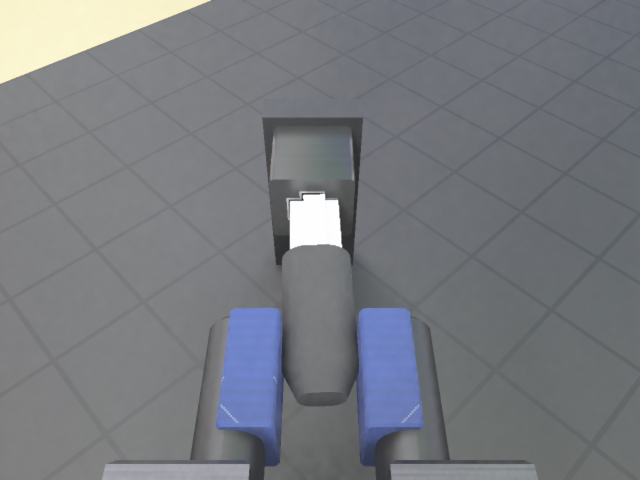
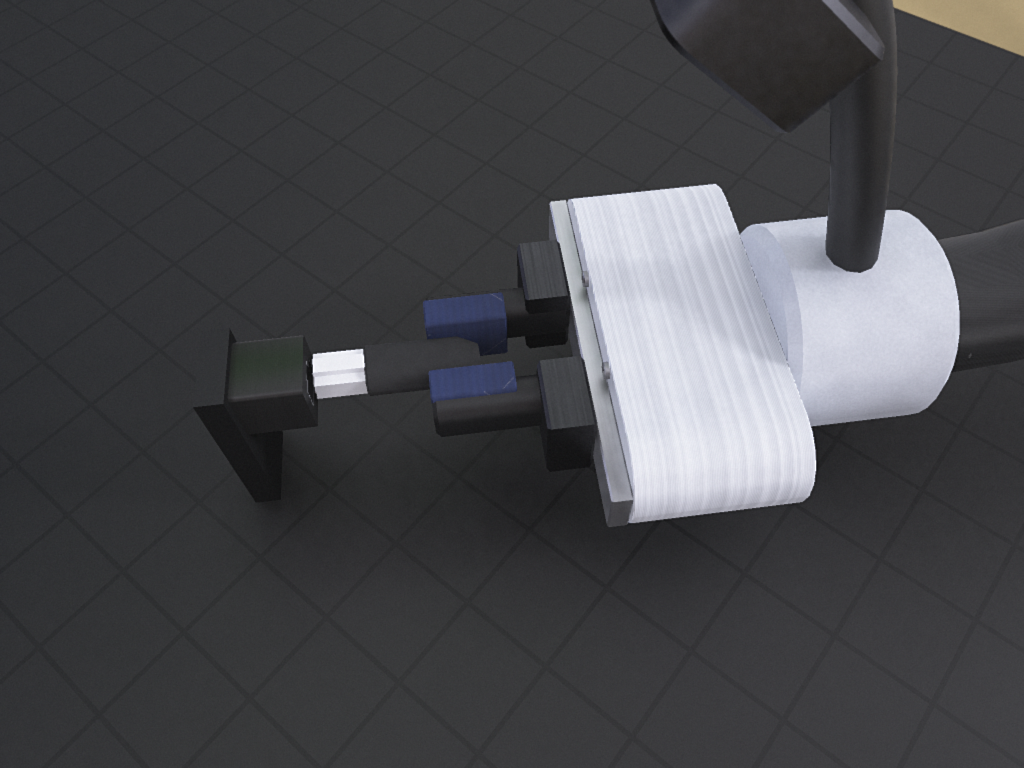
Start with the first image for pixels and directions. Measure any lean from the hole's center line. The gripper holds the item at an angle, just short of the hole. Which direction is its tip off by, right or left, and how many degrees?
Left, 2 degrees
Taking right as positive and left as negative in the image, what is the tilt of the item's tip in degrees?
-2°
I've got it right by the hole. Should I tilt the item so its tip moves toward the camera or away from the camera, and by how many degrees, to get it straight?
Tip away from the camera, 4°
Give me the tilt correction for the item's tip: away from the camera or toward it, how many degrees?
Away from the camera, 4°
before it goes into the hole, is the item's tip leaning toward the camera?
yes
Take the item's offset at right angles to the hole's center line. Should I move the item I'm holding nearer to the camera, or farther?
I should move it farther.
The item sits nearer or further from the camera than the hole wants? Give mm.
Nearer, 1.6 mm.
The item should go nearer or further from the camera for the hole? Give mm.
Further, 1.6 mm.
